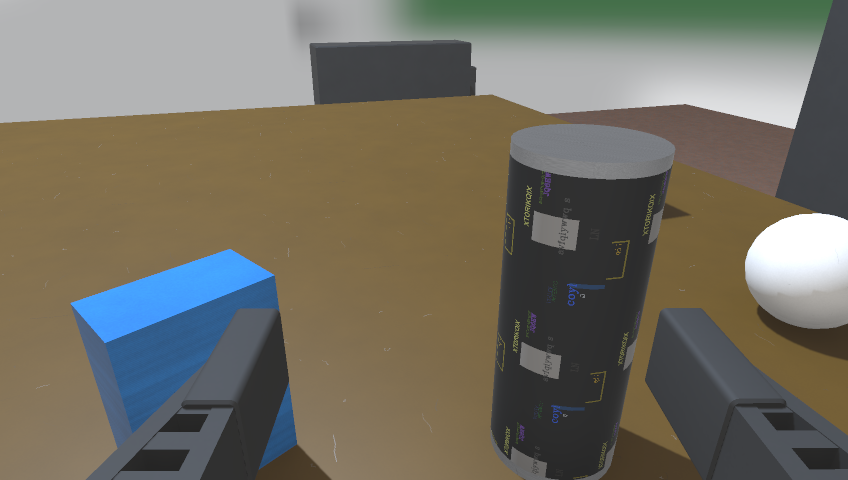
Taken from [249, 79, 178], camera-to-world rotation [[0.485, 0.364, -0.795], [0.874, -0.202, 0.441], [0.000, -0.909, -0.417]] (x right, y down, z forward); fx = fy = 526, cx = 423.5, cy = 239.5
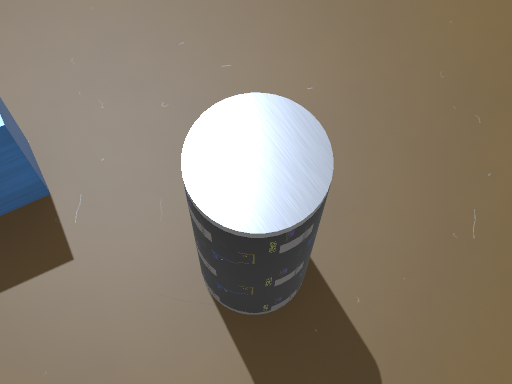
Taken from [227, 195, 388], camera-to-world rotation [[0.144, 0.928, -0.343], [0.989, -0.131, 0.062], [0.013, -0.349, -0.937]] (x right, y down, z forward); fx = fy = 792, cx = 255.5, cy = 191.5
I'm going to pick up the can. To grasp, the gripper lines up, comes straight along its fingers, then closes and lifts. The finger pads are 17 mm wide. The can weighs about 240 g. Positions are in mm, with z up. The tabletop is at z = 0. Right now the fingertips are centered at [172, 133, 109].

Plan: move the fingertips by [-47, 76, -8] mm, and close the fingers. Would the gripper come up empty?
No.

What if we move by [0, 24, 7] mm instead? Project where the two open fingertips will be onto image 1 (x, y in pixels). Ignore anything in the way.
[385, 289] and [728, 289]

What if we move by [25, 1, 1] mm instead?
[330, 413] and [774, 412]

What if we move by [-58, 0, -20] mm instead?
[242, 303] and [488, 302]

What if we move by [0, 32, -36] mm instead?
[415, 421] and [707, 420]

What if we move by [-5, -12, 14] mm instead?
[210, 293] and [603, 293]
